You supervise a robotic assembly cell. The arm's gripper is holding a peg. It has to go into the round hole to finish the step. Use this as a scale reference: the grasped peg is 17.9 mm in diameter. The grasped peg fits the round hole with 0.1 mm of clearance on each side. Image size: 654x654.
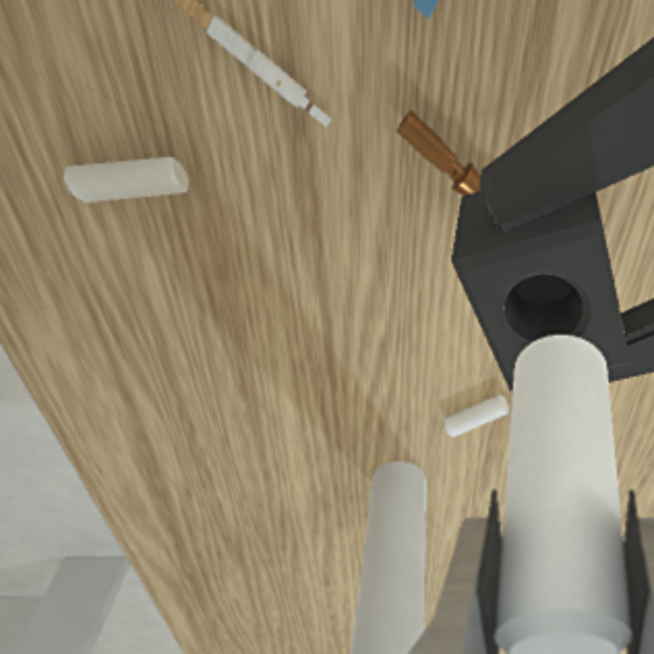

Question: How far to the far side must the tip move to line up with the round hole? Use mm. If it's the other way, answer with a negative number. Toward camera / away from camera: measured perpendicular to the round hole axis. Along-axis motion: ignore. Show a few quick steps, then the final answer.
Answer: Tip at [560, 366], round hole at [544, 314]
Gap along the axis ≈ 23.6 mm
Pushed straight in, it lands at [556, 298]
Its miss has a component of 15.4 px to the near side
Scale that way ≈ 3.84 px/mm
Offset = 15.4 / 3.84 = 4.0 mm
Final answer: 4.0
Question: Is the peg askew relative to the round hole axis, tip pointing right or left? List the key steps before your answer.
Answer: Tip at [560, 366]
50 mm back along its center line: [563, 602]
If it were straight, that would be at [576, 602]
The difference has a component of 13.2 px left
At about 7.26 px/mm, that's 13.2 / 7.26 = 1.8 mm
Its tail end leans asin(1.8 / 50) = 2° that way, so its tip points right
Final answer: Right
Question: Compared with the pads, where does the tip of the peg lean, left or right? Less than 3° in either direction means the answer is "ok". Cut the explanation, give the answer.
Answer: ok
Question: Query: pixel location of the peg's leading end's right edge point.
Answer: [596, 365]
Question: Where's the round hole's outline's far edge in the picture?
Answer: [546, 347]
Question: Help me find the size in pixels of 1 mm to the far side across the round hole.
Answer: 3.7
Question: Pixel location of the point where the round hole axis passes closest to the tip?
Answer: [546, 383]
